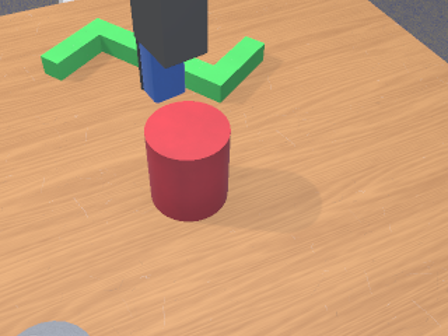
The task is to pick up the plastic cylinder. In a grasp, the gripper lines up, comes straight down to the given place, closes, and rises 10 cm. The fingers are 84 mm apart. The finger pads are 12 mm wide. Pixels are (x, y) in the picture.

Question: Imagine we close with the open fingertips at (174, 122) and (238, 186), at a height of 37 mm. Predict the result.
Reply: It's held firmly, and lifts cleanly.
